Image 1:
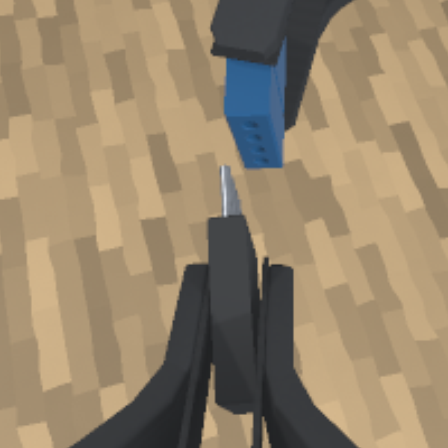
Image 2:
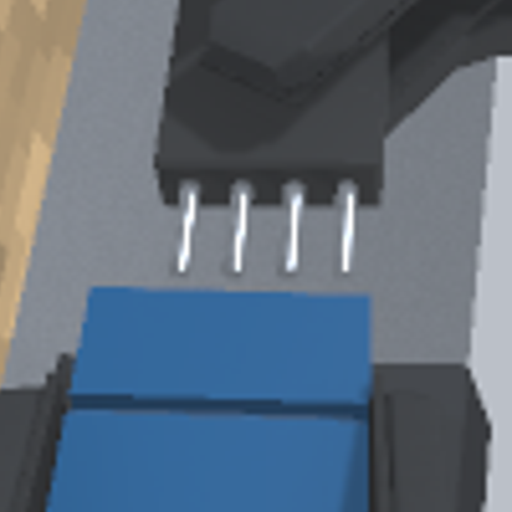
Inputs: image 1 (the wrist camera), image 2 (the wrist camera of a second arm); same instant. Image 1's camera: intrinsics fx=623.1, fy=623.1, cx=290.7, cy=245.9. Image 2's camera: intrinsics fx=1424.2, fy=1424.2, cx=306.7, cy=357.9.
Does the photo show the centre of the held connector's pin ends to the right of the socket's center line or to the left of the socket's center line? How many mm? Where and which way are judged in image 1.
3.1 mm left
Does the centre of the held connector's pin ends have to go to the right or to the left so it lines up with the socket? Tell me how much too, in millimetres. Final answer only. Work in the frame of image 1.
3.1 mm right
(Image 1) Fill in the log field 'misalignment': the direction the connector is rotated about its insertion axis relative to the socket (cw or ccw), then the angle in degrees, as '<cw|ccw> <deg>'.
cw 3
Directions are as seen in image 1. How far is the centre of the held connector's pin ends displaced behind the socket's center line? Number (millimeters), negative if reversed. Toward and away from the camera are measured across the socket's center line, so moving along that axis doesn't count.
-0.5
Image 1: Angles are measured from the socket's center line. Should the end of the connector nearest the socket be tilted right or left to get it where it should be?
right
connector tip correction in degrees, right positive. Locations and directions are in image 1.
6
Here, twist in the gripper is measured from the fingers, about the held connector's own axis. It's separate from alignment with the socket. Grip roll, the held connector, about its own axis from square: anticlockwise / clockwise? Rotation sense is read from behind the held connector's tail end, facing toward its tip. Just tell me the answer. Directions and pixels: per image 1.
anticlockwise
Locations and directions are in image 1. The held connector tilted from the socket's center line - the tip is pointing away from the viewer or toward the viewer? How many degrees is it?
2 deg away
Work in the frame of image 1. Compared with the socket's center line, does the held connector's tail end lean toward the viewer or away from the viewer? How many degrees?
2 deg toward
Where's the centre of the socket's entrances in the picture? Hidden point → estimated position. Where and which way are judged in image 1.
(256, 144)
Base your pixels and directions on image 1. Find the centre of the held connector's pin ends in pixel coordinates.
(230, 185)
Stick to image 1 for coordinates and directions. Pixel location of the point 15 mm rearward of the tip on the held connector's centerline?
(237, 294)
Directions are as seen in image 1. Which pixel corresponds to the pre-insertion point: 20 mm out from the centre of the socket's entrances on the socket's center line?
(250, 286)
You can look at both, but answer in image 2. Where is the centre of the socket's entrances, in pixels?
(233, 319)
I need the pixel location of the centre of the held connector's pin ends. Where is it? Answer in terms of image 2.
(260, 275)
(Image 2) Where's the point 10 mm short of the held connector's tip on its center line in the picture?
(271, 157)
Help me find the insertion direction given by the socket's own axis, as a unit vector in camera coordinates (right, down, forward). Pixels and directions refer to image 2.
[-0.05, 0.77, -0.64]
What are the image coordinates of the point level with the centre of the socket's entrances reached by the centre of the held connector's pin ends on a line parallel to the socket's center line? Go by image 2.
(253, 352)
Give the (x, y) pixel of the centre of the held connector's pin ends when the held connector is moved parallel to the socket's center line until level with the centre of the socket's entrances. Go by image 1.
(233, 141)
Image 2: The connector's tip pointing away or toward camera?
away
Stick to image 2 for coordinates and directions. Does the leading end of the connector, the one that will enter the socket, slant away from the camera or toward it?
away
